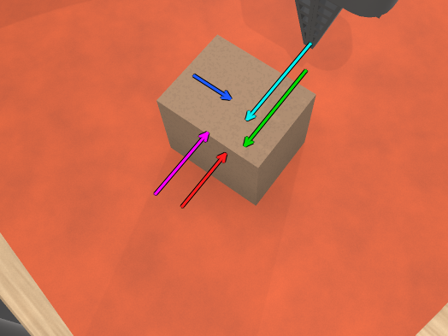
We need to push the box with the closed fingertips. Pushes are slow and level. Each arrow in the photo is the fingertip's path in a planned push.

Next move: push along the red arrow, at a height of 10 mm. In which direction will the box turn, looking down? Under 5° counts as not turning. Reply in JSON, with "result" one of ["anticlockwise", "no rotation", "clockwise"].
{"result": "no rotation"}
